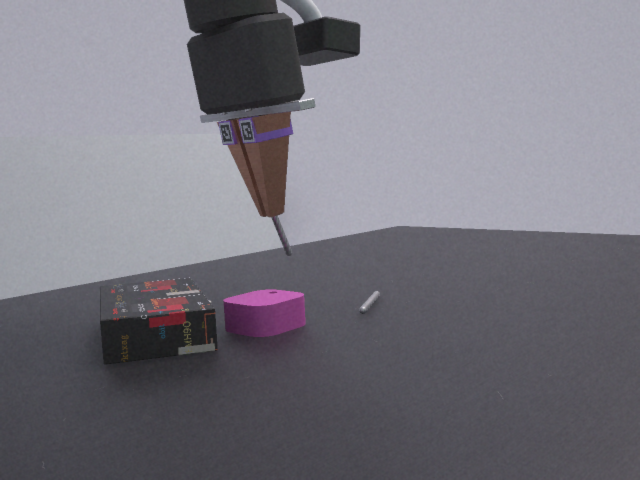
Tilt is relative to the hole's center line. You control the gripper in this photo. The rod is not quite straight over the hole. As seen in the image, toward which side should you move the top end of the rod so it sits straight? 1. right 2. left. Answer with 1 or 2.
1

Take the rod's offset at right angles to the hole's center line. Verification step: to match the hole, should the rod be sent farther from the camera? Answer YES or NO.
NO

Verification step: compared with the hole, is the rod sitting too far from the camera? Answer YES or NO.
YES

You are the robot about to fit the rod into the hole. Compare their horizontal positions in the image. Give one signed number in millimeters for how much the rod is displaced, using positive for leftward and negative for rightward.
-13.3 mm

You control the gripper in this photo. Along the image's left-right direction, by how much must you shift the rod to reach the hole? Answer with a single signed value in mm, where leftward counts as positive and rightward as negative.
+13.3 mm

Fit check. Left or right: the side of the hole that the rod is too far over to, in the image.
Right
